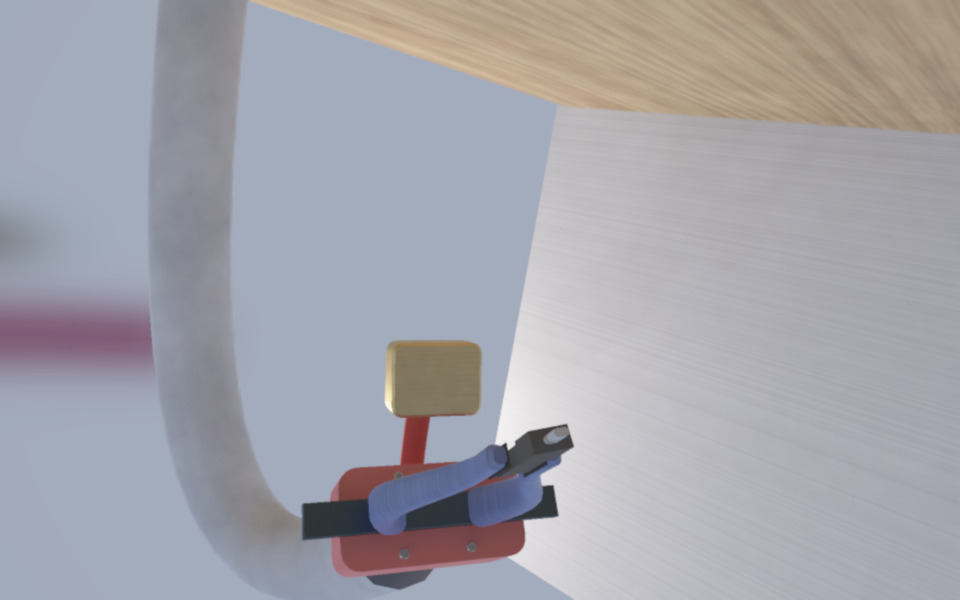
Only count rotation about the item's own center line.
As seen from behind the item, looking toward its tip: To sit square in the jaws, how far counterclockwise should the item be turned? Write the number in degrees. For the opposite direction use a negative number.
7
